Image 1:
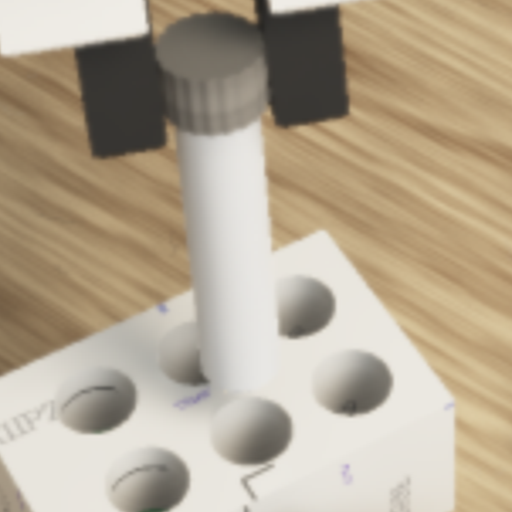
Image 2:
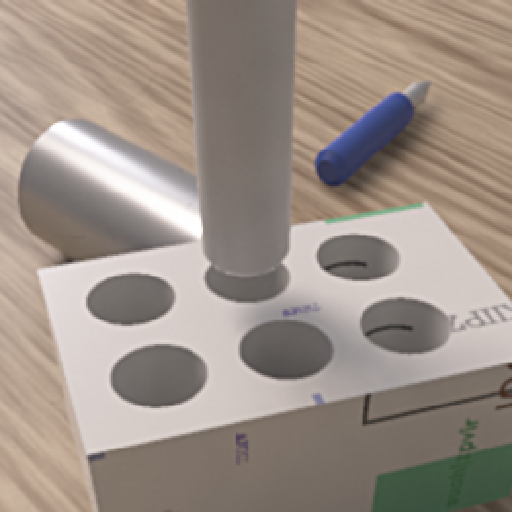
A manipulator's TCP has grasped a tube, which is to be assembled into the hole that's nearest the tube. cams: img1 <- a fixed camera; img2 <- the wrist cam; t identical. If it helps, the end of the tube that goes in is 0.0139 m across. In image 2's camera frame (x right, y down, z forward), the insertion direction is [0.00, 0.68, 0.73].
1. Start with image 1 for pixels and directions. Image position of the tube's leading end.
(241, 366)
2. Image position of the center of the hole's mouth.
(251, 431)
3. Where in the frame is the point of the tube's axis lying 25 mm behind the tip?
(231, 264)
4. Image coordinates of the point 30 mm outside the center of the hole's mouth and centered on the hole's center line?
(241, 325)
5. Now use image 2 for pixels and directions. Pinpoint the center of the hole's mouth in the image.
(247, 277)
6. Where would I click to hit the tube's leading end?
(246, 250)
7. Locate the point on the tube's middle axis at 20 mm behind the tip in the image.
(243, 135)
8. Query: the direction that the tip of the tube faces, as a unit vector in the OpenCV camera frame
[0.00, 0.60, 0.80]
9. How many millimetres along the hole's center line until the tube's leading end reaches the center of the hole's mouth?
9.9 mm
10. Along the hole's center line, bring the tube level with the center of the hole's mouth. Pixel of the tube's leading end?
(246, 301)
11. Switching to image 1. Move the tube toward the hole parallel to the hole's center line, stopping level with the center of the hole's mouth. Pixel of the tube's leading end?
(244, 399)
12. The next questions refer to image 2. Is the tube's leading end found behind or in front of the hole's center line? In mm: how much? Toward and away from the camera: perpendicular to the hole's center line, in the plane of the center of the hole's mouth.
7.0 mm in front
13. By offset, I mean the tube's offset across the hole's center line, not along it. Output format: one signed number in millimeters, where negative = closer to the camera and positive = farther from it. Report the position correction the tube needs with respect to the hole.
7.0
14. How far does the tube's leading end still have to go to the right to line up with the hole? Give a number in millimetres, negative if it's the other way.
0.2
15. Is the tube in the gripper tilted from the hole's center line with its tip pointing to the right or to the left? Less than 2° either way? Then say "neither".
neither
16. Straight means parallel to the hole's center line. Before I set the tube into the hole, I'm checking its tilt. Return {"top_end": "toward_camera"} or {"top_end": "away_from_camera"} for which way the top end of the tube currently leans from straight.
{"top_end": "toward_camera"}
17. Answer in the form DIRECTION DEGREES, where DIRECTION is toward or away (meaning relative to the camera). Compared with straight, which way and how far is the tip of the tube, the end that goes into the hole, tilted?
away 6
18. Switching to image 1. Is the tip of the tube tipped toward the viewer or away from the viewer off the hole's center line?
toward
